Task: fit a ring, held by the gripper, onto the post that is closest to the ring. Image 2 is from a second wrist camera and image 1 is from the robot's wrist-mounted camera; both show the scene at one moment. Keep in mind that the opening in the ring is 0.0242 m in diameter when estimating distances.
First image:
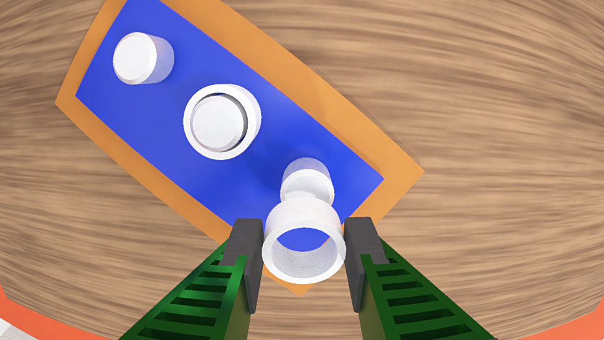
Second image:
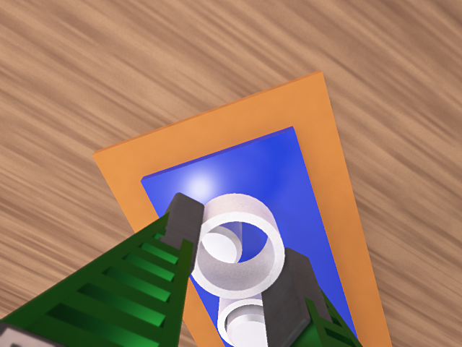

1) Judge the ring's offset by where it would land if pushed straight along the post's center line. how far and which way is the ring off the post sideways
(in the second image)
7.1 mm right
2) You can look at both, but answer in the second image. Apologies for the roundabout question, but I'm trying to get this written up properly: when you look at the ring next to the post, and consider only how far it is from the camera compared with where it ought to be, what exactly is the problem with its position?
It's too close to the camera
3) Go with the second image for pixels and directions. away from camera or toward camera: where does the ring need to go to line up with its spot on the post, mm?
away from camera, 10.8 mm
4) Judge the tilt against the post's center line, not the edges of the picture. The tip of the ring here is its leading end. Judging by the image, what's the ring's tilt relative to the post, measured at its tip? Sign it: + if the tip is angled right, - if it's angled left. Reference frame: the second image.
-2°
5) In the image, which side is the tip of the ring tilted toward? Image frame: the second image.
Left
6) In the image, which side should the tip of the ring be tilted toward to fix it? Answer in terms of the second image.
Right
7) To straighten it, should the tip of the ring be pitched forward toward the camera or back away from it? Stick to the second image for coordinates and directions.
The tip should be pitched forward toward the camera.
